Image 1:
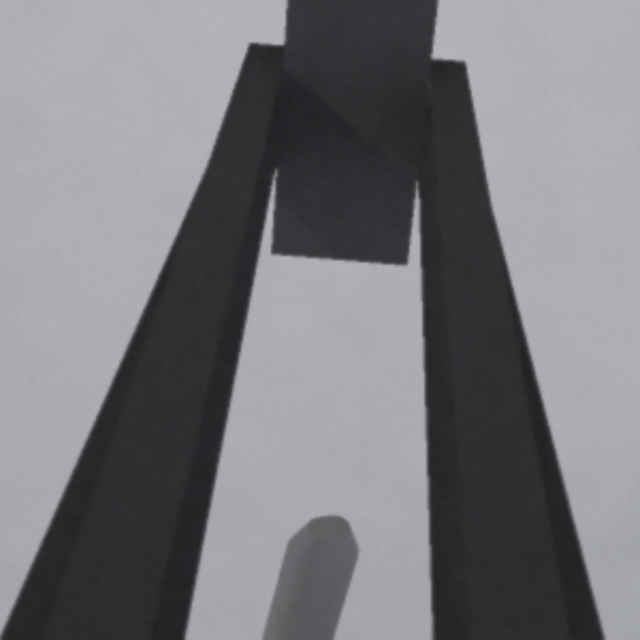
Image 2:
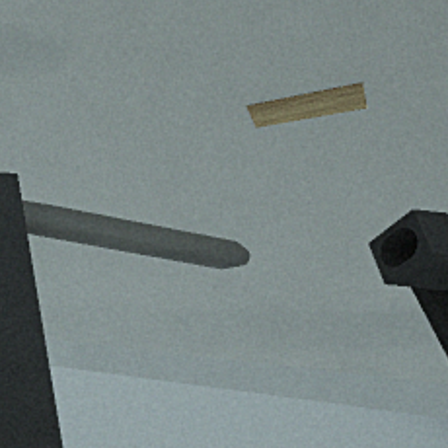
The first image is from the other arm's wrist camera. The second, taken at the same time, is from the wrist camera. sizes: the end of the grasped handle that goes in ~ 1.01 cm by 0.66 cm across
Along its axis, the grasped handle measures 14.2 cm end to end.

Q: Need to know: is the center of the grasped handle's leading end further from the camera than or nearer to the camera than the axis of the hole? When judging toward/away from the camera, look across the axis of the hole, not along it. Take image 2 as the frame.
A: Nearer
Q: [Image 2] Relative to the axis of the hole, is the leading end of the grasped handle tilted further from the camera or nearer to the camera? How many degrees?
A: 6.1° further
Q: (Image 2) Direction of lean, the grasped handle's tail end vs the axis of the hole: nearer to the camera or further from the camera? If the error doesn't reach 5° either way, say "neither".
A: Nearer
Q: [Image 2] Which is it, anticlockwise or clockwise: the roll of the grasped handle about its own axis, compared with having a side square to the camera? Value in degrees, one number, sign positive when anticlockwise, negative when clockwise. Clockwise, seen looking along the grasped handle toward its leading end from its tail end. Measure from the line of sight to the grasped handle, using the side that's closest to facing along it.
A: 14.7
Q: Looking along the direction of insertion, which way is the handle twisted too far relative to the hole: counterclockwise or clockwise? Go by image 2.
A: clockwise
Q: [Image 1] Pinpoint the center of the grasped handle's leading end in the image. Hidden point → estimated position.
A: (329, 528)
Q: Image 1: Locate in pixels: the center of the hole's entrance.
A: (341, 228)
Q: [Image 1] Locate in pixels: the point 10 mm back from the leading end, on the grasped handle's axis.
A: (314, 580)
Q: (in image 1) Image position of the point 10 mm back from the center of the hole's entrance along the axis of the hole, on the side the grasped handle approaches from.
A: (336, 294)
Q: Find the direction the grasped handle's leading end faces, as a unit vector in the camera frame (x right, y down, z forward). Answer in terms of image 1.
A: [0.22, -0.88, -0.43]
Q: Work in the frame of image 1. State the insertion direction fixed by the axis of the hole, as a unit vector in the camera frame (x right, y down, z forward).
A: [0.09, -0.90, -0.43]
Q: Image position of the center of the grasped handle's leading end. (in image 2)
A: (241, 258)
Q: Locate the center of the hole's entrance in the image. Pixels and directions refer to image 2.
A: (398, 247)
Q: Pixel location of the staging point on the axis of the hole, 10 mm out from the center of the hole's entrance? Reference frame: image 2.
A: (362, 243)
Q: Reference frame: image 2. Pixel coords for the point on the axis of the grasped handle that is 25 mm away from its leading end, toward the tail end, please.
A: (149, 240)
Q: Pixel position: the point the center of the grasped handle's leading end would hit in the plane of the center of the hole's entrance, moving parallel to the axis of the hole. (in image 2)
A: (402, 274)
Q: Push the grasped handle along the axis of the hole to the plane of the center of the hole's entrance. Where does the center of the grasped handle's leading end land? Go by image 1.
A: (354, 263)
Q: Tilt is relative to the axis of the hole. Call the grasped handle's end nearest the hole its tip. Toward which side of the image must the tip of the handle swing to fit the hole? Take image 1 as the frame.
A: Left
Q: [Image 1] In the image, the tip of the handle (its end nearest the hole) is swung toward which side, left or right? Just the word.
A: right
